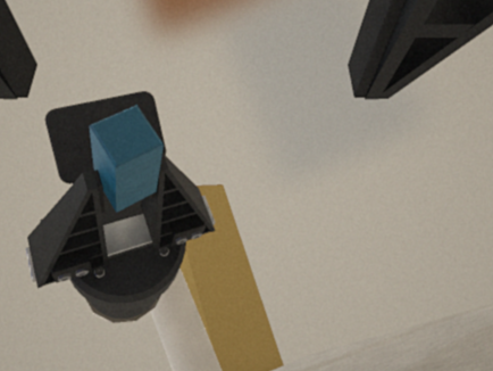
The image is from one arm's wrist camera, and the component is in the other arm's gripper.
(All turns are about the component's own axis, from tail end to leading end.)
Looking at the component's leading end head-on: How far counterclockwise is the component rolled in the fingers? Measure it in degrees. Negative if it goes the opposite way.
+13.1

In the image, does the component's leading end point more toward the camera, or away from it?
Toward
